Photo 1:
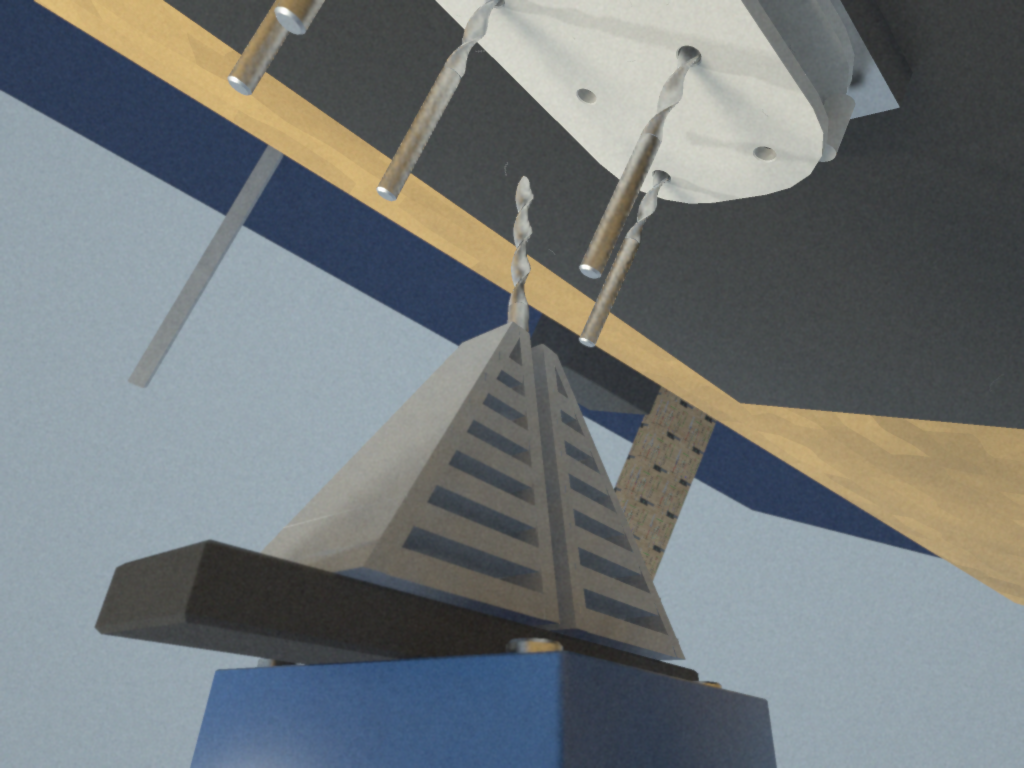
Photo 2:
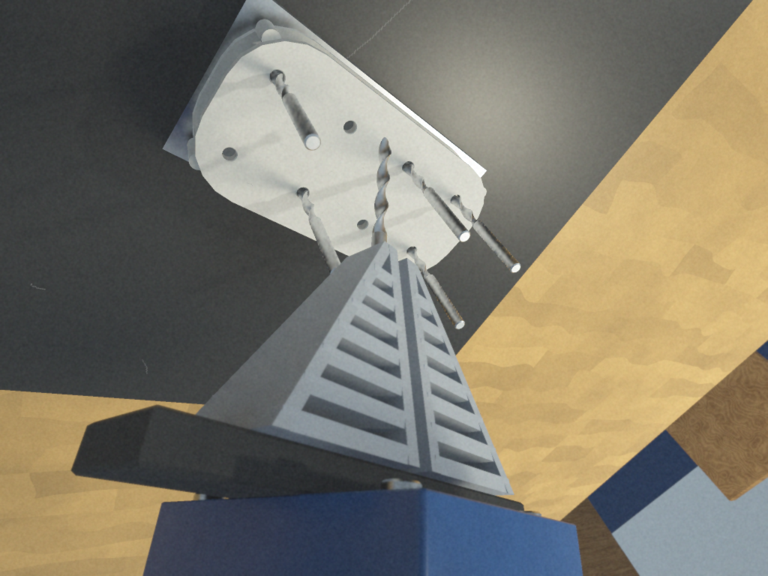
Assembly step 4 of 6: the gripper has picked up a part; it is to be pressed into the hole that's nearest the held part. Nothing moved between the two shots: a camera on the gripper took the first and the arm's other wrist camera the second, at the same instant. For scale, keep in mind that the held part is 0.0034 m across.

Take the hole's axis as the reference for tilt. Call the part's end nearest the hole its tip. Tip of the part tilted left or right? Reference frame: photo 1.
Left

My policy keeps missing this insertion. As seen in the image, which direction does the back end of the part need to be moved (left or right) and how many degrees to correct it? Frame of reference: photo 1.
Left, 17 degrees

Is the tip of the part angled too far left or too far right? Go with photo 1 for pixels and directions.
Too far left

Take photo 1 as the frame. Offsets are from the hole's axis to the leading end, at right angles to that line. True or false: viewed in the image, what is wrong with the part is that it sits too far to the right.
False

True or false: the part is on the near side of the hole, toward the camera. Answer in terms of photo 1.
False

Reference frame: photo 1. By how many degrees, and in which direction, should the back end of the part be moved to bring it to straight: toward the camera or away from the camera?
23°, away from the camera

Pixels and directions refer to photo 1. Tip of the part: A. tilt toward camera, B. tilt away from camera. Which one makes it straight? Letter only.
A

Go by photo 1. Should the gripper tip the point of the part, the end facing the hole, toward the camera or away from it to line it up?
Toward the camera
